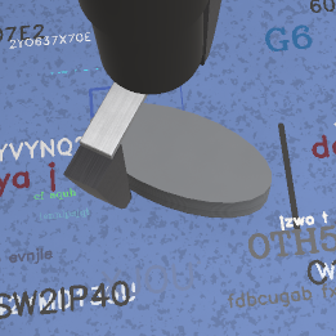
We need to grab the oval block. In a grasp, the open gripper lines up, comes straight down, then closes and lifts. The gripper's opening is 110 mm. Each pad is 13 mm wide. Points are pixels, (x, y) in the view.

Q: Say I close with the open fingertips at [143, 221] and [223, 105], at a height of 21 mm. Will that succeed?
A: Yes.
